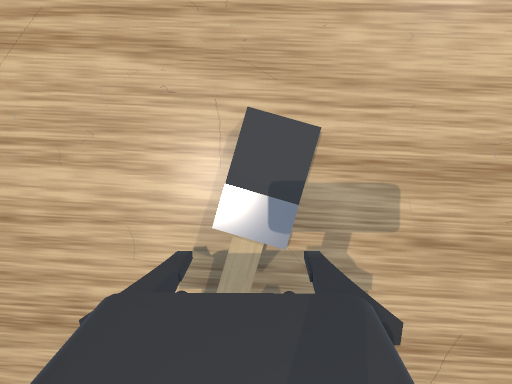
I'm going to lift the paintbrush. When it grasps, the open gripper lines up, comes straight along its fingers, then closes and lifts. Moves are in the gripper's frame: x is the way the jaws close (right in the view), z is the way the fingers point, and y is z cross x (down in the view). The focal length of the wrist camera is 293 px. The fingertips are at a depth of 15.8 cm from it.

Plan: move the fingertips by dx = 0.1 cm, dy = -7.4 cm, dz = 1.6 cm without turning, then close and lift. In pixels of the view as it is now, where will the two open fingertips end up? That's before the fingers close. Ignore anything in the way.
(191, 112) and (306, 110)

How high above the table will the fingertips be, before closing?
2.3 cm

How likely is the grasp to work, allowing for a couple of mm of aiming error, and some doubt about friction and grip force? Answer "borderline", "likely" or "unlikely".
unlikely

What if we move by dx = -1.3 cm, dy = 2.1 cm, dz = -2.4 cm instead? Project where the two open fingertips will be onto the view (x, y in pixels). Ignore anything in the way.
(157, 317) and (281, 318)

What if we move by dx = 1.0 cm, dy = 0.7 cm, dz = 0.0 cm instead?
(212, 266) and (323, 266)

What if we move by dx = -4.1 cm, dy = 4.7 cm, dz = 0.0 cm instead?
(129, 326) and (231, 327)
